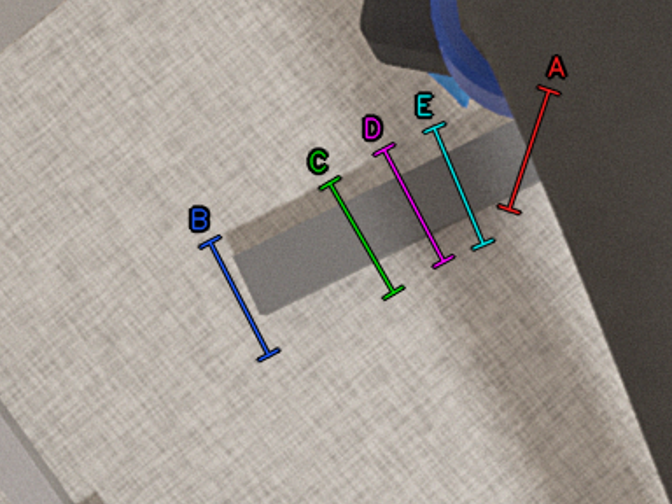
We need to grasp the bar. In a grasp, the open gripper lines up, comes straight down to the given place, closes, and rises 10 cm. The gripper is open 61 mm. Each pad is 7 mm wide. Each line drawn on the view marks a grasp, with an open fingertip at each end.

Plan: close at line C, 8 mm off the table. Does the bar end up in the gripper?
Yes.
